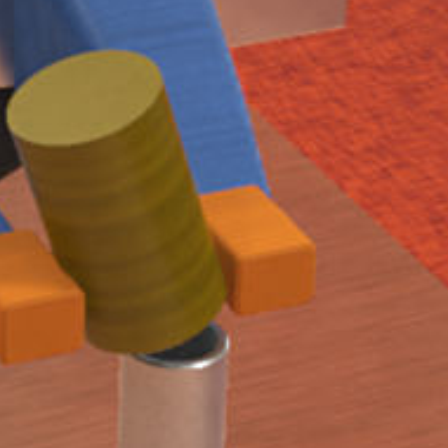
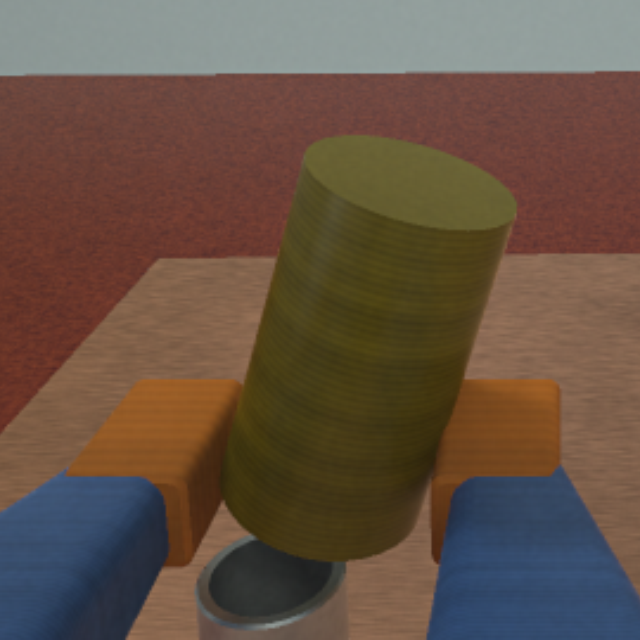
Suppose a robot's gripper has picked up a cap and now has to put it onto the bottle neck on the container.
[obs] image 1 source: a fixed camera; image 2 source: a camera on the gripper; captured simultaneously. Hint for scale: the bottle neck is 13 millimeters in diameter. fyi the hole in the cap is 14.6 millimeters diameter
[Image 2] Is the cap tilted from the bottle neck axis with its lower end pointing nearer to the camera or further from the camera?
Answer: Further

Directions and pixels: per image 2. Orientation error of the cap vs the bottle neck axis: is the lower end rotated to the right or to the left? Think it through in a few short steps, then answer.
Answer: Lower end at [322, 489]
30 mm back along its center line: [410, 187]
If it were straight, that would be at [304, 170]
The difference has a component of 102.3 px to the right
At about 12.16 px/mm, that's 102.3 / 12.16 = 8.4 mm
Its rear end leans asin(8.4 / 30) = 16° that way, so its lower end points to the left
=> Left

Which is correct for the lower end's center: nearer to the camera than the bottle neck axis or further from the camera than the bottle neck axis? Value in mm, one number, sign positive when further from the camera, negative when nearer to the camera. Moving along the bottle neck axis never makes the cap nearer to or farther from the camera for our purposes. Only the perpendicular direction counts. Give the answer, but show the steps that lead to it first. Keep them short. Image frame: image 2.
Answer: Image 2: lower end at [322, 489], bottle neck at [271, 572]
Image 1: lower end at [152, 306], bottle neck at [174, 338]
Let g be the gap along the axis, d the offset away from image 2's camera, and s the offset to the right in image 2
s ≈ 4.8 mm
In image 2 it looks 5.9 mm out along the axis: 0.8 g + 0.6 d - 0.02 s = 5.9
In image 1 it looks 3.6 mm out along the axis: 0.85 g - 0.39 d - 0.35 s = 3.6
Solving: g = 6.7 mm, d = 1.1 mm
=> 1.1

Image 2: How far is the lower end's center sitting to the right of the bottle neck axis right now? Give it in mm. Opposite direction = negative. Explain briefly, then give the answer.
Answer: Lower end at [322, 489], bottle neck at [271, 572]
Gap along the axis ≈ 6.7 mm
Pushed straight on, it lands at [325, 554]
Its miss has a component of 55.4 px to the right
Scale that way ≈ 11.6 px/mm
Offset = 55.4 / 11.6 = 4.8 mm
=> 4.8
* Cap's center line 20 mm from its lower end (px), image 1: [108, 172]
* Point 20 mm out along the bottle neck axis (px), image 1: [180, 192]
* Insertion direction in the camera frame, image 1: [0.00, 0.89, 0.46]
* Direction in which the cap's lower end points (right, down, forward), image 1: [0.28, 0.81, 0.52]
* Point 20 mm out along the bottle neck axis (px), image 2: [257, 367]
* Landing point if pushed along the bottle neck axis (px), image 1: [150, 354]

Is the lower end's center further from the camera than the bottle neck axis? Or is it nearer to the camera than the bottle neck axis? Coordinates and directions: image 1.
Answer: Nearer

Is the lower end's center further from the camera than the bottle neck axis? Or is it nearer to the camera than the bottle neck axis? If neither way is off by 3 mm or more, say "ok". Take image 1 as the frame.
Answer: Nearer
